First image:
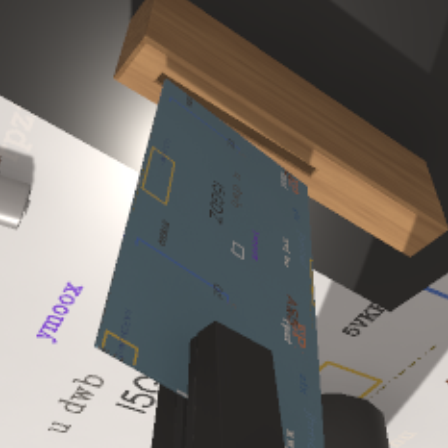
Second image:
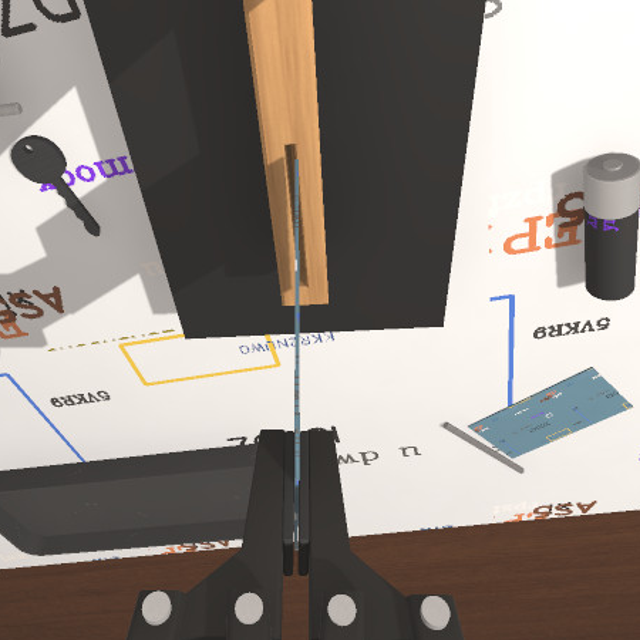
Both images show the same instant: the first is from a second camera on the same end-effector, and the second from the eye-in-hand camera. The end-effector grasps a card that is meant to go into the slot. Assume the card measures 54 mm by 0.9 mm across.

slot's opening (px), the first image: [239, 127]
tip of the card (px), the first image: [239, 135]
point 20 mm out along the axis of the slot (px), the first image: [239, 172]
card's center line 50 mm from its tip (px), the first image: [229, 265]
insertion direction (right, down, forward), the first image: [0.04, -0.61, 0.79]
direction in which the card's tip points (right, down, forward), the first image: [0.08, -0.59, 0.81]
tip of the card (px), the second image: [296, 231]
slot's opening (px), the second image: [296, 223]
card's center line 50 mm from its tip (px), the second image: [296, 358]
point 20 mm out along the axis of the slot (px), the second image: [296, 263]
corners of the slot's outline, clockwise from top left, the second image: [284, 145], [294, 145], [307, 287], [298, 288]
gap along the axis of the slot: 4.1 mm
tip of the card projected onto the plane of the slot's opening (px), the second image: [296, 224]
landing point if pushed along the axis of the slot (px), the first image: [239, 126]
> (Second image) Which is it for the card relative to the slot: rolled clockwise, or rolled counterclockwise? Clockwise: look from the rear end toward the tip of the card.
clockwise
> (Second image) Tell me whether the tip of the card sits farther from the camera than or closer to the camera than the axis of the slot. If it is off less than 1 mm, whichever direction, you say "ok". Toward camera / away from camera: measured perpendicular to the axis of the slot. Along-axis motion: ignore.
ok
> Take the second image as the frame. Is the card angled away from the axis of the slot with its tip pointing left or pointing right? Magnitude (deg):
0°
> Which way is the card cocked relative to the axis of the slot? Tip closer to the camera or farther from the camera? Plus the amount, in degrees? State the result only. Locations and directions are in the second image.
closer, 3°
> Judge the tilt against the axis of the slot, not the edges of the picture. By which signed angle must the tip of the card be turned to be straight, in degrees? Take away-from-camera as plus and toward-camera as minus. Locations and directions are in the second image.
+3°
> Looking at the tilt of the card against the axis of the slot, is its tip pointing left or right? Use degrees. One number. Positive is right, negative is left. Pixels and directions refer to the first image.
2
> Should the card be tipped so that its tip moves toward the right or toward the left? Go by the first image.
Its tip should move toward the left.
